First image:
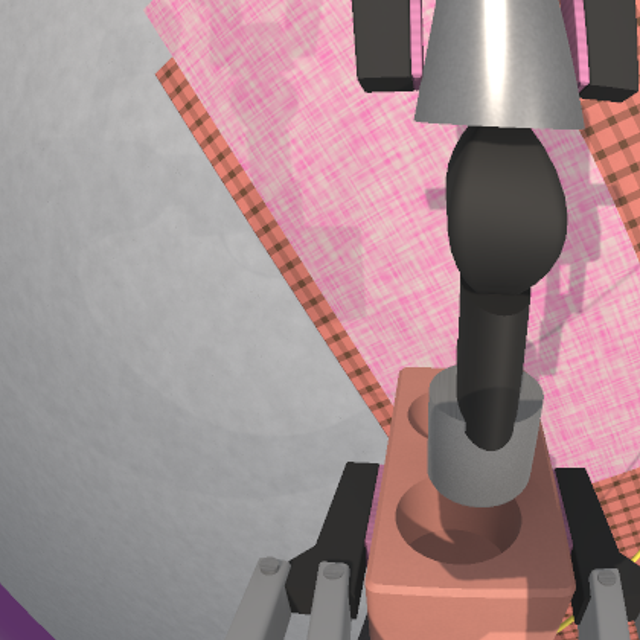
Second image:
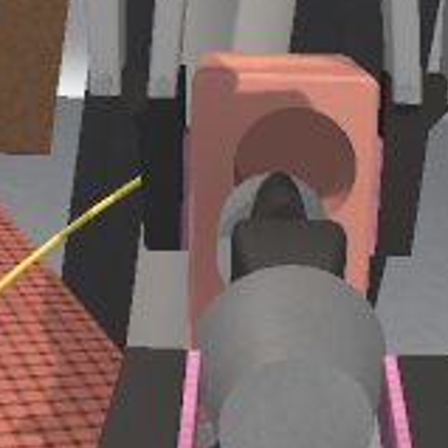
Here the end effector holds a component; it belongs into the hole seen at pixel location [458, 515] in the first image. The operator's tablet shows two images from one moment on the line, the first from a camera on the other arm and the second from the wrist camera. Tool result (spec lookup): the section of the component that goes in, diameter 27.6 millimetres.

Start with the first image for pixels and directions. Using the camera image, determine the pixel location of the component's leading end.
(478,472)
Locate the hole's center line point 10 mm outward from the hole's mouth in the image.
(461,485)
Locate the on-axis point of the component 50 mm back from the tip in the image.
(493,297)
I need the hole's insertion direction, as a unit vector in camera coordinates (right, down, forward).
[0.04, 0.87, 0.50]
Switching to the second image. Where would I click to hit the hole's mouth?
(295,168)
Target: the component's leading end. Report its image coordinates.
(272,224)
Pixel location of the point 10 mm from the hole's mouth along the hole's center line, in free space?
(297,177)
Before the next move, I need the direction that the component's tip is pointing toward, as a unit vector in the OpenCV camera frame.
[0.11, -0.19, 0.97]
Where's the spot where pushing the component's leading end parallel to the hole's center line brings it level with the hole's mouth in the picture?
(272,223)
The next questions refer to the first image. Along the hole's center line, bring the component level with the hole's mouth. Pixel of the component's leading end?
(477,476)
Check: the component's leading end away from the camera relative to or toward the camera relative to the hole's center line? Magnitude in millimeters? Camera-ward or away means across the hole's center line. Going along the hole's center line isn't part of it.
away, 14.9 mm
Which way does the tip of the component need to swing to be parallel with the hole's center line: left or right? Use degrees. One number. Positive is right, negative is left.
0
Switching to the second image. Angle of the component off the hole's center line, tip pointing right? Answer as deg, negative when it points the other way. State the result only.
0
